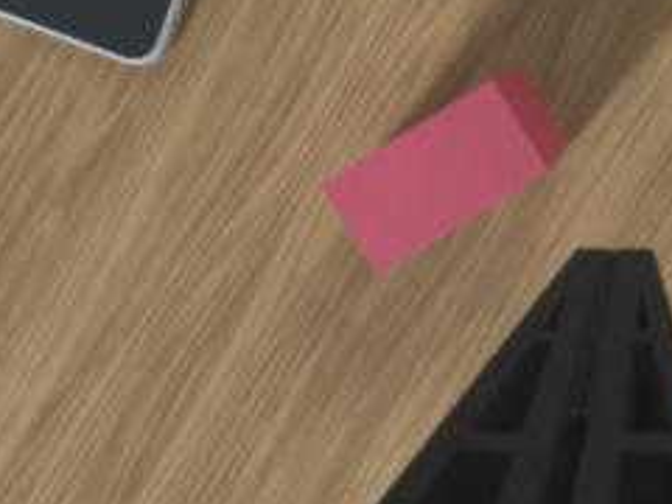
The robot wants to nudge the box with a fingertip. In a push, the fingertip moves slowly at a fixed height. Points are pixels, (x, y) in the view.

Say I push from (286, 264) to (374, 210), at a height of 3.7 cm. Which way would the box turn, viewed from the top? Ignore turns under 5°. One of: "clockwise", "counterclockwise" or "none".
none
